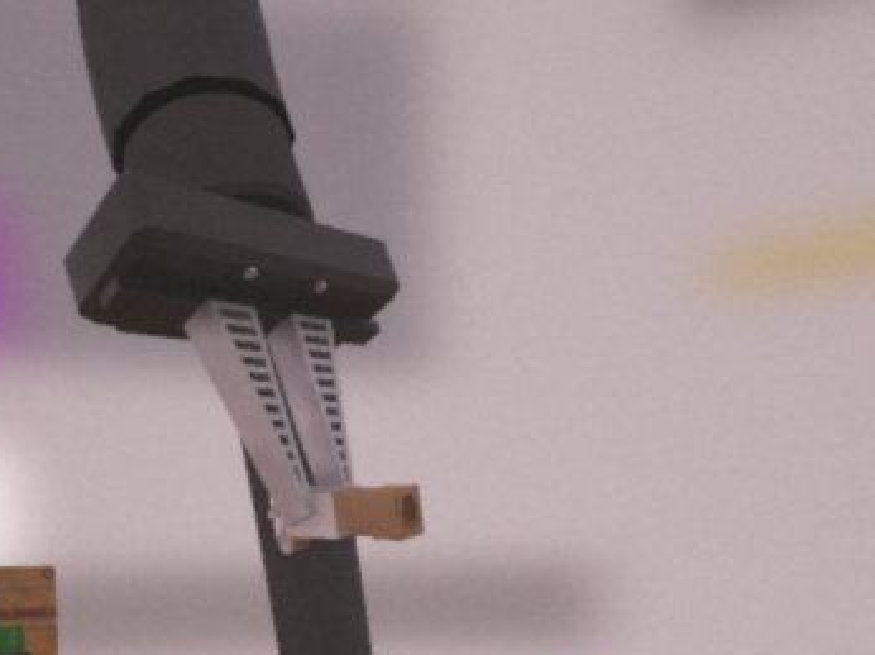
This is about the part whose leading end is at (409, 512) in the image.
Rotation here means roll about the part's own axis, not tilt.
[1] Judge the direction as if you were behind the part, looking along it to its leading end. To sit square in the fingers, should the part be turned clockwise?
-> No
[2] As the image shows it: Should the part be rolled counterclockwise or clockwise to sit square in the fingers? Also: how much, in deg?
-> 8.4° clockwise
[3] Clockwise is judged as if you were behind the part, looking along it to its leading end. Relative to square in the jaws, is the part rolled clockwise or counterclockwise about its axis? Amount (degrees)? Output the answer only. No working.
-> 8.4° clockwise
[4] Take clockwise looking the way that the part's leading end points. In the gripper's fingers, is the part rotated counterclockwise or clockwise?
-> Clockwise
